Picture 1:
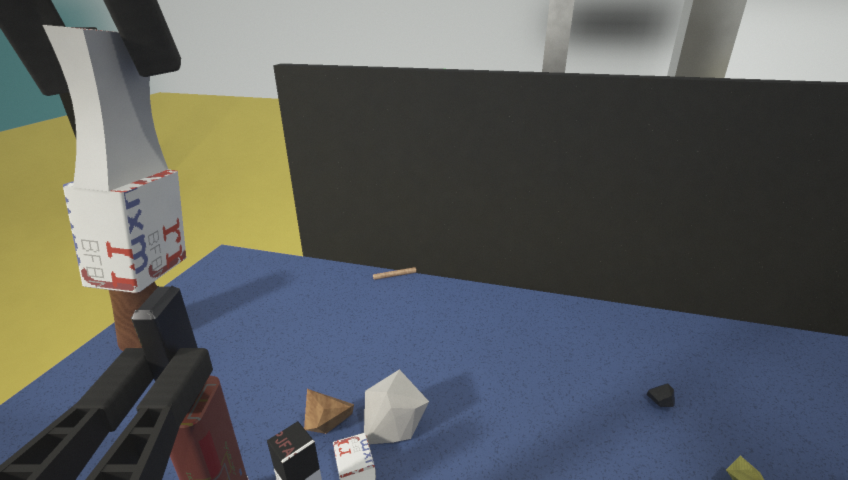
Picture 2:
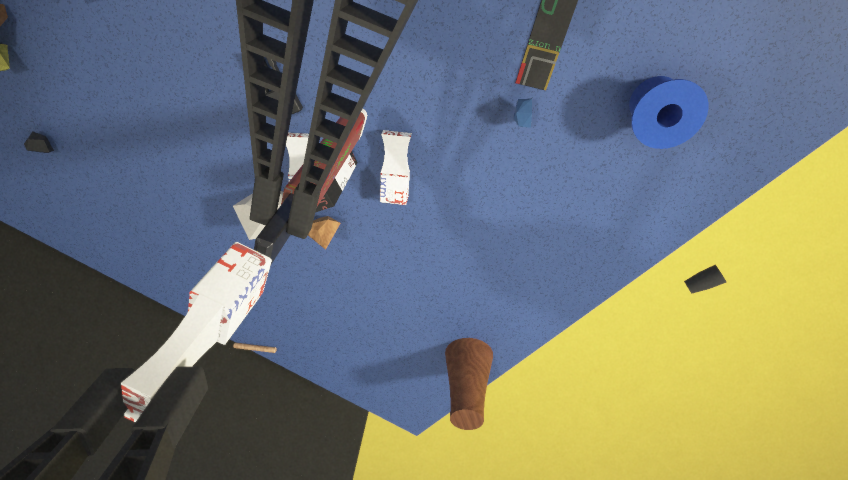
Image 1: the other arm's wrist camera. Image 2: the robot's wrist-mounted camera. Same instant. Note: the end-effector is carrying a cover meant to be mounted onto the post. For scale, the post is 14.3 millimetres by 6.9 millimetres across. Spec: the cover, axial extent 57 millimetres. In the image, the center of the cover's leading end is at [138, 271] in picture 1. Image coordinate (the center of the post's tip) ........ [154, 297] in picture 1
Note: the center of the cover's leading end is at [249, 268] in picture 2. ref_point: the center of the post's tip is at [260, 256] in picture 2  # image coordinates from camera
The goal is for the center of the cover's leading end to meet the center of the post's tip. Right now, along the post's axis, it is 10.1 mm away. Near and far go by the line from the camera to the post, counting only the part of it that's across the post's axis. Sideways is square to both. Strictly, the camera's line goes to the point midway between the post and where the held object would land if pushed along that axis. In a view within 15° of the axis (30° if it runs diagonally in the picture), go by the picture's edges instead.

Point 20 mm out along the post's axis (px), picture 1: [132, 232]
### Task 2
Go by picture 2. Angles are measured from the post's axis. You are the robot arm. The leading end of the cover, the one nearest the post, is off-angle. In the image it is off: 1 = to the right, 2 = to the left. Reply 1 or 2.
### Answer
1
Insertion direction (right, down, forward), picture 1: [0.00, 0.88, 0.48]
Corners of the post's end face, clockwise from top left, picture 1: [157, 285], [173, 285], [151, 311], [133, 311]
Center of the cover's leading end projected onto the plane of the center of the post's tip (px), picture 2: [261, 252]
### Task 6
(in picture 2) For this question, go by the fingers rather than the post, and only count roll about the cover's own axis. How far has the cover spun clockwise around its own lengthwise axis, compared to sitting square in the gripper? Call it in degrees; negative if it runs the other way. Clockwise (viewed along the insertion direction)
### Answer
23
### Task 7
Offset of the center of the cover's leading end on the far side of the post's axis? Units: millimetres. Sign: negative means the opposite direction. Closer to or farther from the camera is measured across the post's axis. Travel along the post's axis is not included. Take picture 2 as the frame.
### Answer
-2.4
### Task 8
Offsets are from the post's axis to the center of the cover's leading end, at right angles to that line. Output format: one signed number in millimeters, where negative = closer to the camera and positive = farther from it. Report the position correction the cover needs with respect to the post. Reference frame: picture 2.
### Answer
2.4
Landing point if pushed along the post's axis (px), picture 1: [149, 303]
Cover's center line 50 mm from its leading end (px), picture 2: [153, 386]
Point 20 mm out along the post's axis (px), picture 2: [236, 291]
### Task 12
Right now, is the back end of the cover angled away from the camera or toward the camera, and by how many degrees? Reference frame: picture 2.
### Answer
Away from the camera, 8 degrees
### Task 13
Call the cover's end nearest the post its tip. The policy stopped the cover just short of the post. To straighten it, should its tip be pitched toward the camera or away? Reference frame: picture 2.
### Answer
Its tip should be pitched away from the camera.
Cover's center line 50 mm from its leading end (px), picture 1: [108, 63]
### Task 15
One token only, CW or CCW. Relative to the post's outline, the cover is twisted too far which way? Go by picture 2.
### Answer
CW
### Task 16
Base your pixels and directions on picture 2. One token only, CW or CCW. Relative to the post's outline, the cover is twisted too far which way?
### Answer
CW
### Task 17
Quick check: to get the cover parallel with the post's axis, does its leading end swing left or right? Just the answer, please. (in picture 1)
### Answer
Right
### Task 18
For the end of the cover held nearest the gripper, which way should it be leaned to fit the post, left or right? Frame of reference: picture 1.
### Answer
left
